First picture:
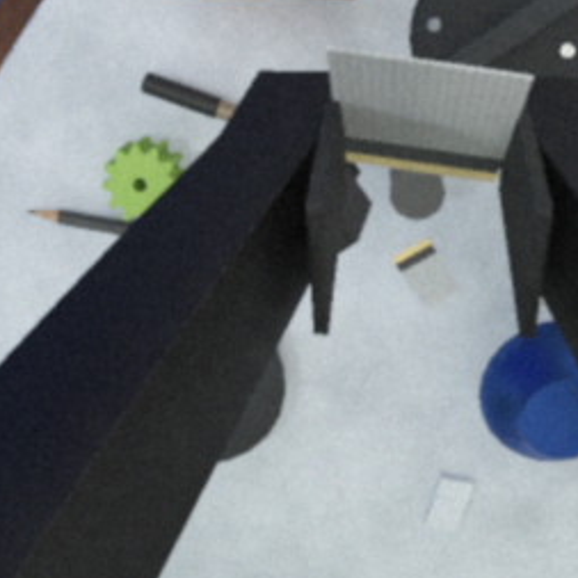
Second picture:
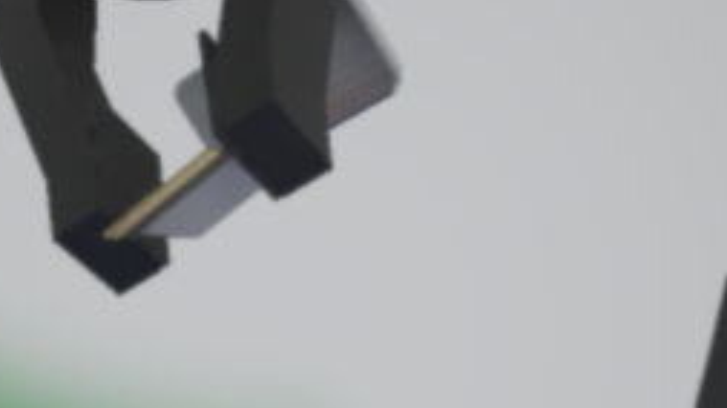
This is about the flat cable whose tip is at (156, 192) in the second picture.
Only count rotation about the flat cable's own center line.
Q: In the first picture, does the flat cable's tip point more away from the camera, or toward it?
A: Away
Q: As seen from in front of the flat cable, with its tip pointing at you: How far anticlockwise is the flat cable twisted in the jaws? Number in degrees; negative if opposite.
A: +7.3
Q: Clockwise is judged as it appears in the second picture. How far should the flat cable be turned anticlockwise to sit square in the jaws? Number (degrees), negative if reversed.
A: -7.3
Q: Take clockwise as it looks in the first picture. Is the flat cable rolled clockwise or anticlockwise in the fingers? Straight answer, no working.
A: Clockwise
